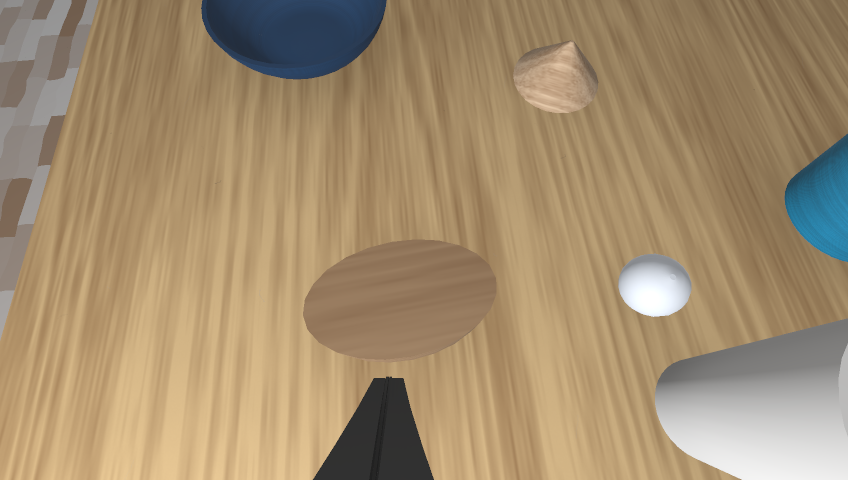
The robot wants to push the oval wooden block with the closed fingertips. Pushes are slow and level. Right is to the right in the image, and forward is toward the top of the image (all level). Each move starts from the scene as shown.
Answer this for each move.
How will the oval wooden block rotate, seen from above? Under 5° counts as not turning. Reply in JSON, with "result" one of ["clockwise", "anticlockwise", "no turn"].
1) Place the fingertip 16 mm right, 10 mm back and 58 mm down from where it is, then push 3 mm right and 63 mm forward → {"result": "anticlockwise"}
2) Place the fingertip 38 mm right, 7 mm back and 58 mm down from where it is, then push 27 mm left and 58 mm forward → {"result": "anticlockwise"}
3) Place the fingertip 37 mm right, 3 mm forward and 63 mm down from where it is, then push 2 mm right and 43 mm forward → {"result": "anticlockwise"}
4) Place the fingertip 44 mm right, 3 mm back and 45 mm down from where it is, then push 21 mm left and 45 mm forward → {"result": "anticlockwise"}
